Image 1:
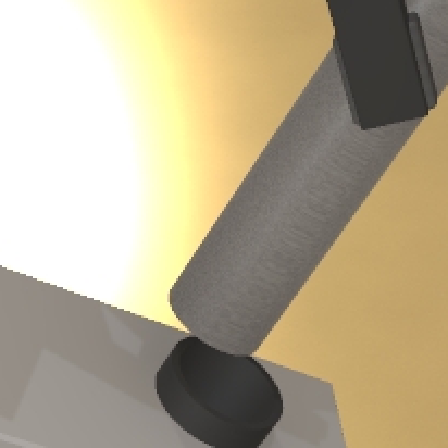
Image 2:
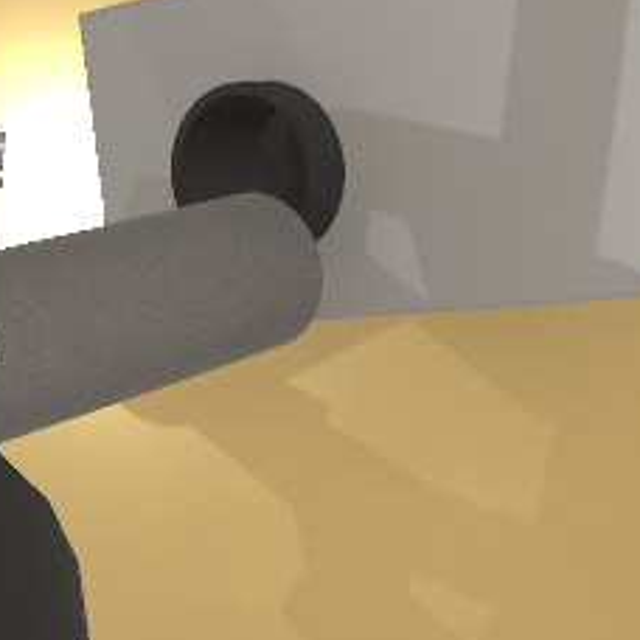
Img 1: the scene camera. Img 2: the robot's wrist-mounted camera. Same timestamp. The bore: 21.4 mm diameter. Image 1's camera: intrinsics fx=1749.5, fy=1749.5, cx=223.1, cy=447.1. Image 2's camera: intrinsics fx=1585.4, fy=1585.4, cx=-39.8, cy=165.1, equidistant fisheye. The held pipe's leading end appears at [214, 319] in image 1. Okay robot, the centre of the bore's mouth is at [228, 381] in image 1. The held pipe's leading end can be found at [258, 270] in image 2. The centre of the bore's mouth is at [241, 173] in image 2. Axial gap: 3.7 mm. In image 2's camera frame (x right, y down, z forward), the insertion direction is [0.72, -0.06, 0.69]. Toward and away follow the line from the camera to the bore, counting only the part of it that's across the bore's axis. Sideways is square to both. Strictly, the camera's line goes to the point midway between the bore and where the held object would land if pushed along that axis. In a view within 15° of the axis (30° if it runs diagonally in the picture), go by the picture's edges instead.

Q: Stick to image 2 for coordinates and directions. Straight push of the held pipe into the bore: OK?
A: No. Swing the held pipe's tail end 4 degrees up in the image, pivoting on its tip. Shift the held pipe 13.1 mm up in the image and 3.1 mm farther from the camera. Then slide it straight in.
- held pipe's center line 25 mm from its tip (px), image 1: [281, 221]
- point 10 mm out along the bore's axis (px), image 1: [254, 345]
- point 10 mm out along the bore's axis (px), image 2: [196, 178]
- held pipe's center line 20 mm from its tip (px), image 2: [159, 299]
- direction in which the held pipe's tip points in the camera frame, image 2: [0.74, -0.13, 0.66]
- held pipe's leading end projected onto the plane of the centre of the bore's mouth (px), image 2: [274, 267]
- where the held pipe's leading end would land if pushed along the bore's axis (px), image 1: [205, 332]

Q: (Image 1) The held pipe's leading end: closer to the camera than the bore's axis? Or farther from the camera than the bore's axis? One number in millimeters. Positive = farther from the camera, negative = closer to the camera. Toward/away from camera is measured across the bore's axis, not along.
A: 9.9

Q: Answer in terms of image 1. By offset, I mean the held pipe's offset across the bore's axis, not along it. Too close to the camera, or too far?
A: Too far.
